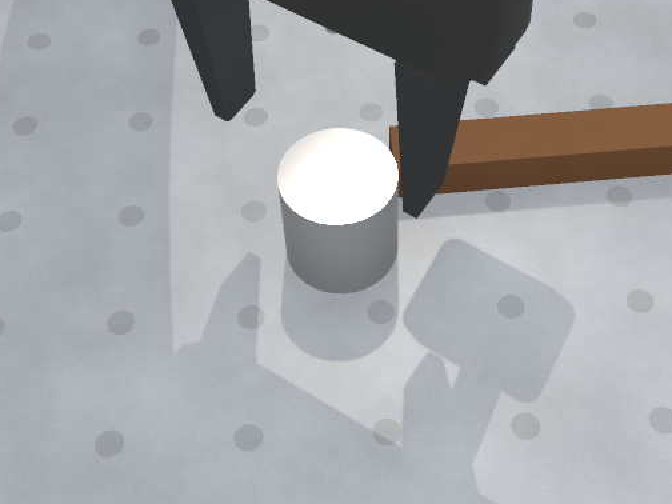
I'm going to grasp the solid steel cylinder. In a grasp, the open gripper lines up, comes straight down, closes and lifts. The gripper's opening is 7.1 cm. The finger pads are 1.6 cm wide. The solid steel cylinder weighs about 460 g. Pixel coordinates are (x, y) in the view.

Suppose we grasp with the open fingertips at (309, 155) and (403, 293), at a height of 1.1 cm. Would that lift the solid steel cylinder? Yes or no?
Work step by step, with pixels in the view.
Way in: clear.
The fingers overlap it by 3.3 cm from their tips.
Width at the pads: 4.1 cm
Once gripped, the pads press on it head-on.
Weight: about 460 g
Center of mass: (339, 211), 0.6 cm horizontally from the middle of where it's gripped
The pads can hold that.
Answer: Yes
